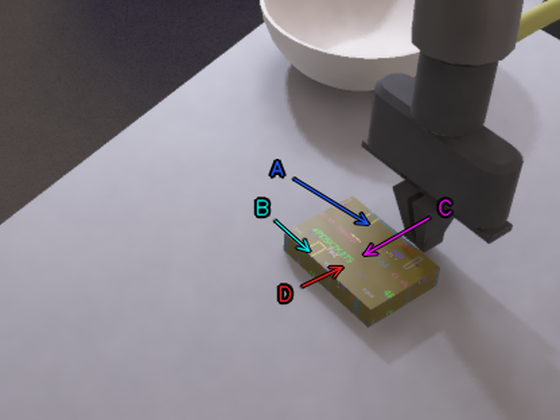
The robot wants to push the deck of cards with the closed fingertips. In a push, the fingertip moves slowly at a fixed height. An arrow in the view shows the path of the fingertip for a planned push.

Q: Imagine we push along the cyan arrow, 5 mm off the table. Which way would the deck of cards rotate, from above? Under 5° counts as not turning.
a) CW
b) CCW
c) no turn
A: b
